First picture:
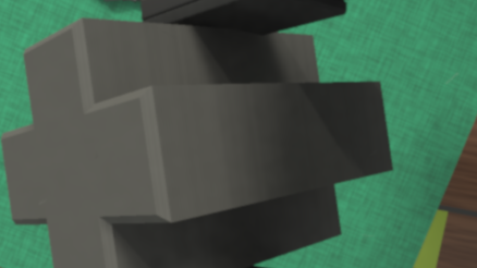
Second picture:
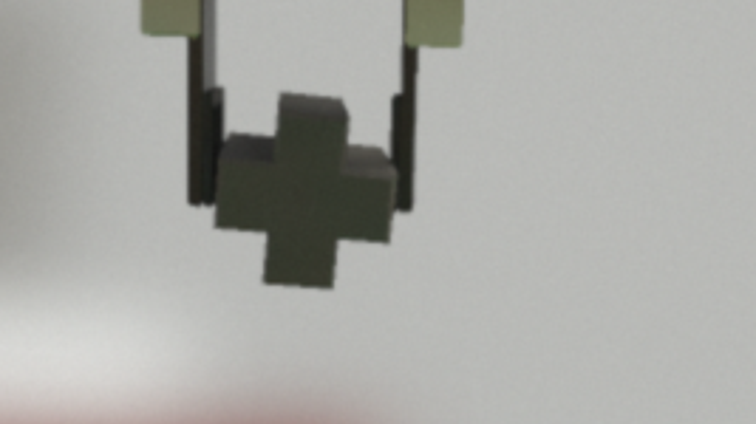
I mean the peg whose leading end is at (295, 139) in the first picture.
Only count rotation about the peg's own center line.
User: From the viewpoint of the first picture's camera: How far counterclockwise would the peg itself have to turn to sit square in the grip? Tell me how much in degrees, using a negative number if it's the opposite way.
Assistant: -4.4
